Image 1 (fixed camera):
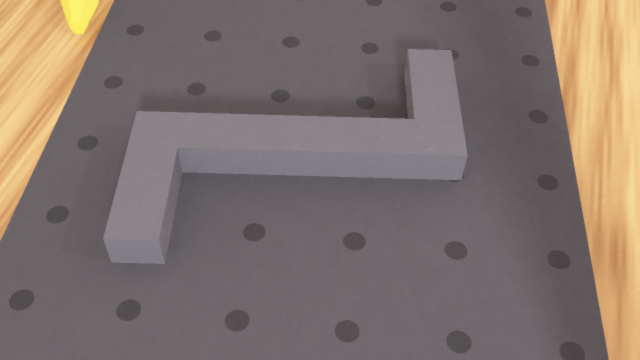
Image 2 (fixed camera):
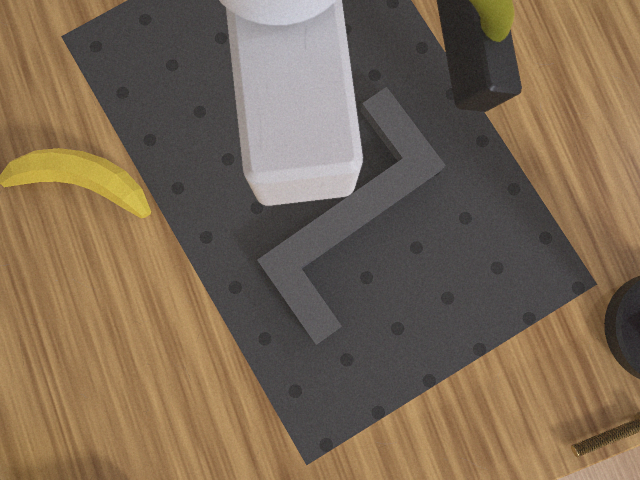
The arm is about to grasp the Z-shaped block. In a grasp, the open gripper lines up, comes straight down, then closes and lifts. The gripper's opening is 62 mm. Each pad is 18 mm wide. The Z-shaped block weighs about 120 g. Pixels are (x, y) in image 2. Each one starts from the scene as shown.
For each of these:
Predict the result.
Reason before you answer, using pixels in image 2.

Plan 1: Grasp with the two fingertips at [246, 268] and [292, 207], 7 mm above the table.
Way in: clear.
The fingers overlap it by 12 mm from their tips.
They only catch its edge, so the first finger pushes it aside.
Answer: A finger catches its edge, and pushes it aside.

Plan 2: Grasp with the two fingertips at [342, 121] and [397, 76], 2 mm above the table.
Way in: clear.
The fingers overlap it by 17 mm from their tips.
Width at the pads: 24 mm
Once gripped, the pads press on it head-on.
Weight: about 120 g
Center of mass: [351, 214], 98 mm horizontally from the middle of where it's gripped
The pads can hold that.
Answer: It's held firmly, and lifts cleanly.

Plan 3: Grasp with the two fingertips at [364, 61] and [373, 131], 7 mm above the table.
Way in: a finger hits the Z-shaped block at [383, 126].
Answer: A finger hits the Z-shaped block on the way in.

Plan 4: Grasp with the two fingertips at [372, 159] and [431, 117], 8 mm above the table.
Way in: clear.
The fingers overlap it by 11 mm from their tips.
Width at the pads: 24 mm
Once gripped, the pads press on it head-on.
Weight: about 120 g
Center of mass: [351, 214], 77 mm horizontally from the middle of where it's gripped
The pads can hold that.
Answer: It's held firmly, and lifts cleanly.

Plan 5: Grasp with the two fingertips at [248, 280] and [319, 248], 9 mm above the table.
Way in: a finger hits the Z-shaped block at [315, 239].
Answer: A finger hits the Z-shaped block on the way in.
